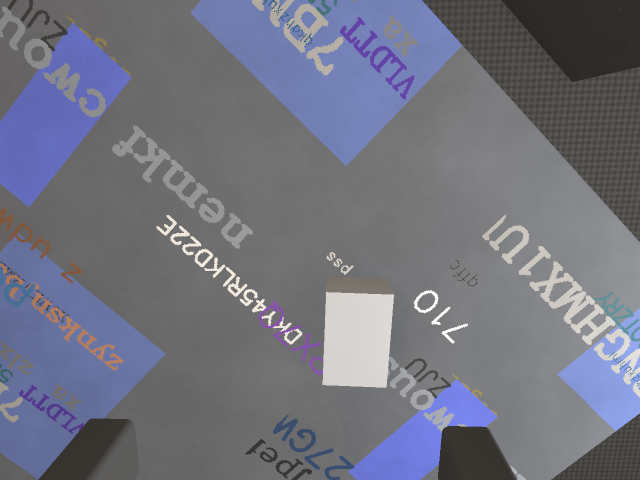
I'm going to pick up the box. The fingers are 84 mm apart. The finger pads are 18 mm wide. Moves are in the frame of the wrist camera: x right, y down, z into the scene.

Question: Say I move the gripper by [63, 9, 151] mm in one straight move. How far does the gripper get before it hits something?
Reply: About 145 mm
